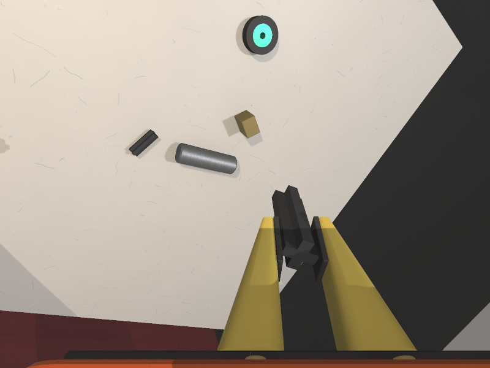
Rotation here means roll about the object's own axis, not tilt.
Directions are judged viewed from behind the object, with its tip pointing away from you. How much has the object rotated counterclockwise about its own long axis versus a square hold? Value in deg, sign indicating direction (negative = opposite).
-21

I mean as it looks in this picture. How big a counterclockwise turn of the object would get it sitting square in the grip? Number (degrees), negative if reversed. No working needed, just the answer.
21

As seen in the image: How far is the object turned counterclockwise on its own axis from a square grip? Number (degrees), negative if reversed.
-21

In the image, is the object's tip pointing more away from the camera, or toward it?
away

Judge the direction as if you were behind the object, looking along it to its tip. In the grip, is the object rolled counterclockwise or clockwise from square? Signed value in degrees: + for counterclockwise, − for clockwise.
-21
